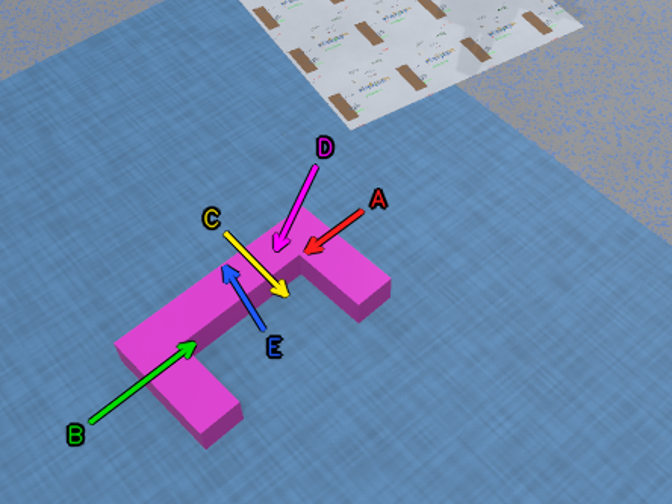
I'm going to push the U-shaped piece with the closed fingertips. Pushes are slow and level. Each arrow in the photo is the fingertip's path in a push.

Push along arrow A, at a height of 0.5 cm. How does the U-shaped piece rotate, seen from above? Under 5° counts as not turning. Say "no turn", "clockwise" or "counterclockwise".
no turn
